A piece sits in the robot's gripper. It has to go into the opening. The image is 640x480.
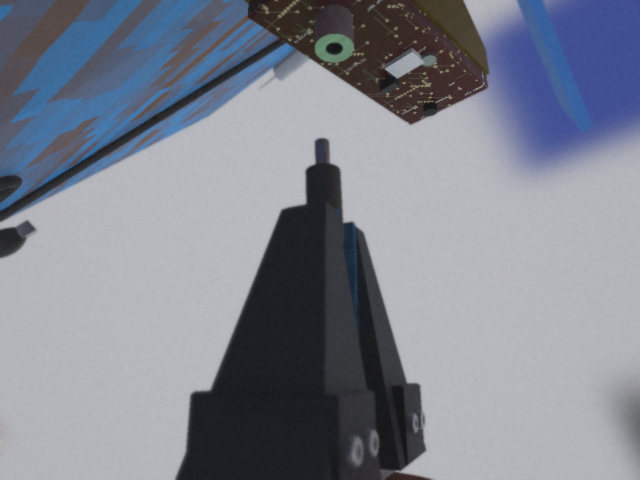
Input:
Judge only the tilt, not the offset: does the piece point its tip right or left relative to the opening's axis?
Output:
left

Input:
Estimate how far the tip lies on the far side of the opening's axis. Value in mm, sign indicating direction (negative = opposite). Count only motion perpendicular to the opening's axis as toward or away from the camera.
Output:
+1.7
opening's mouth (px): [334, 48]
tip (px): [321, 141]
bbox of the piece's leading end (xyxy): [314, 137, 329, 145]
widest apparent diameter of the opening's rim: 16 px
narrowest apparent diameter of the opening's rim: 11 px
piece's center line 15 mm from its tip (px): [323, 192]
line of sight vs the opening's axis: 48.6 degrees
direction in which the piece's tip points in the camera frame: [-0.03, -0.94, 0.33]
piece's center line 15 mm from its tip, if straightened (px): [322, 193]
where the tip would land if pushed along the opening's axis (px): [321, 53]
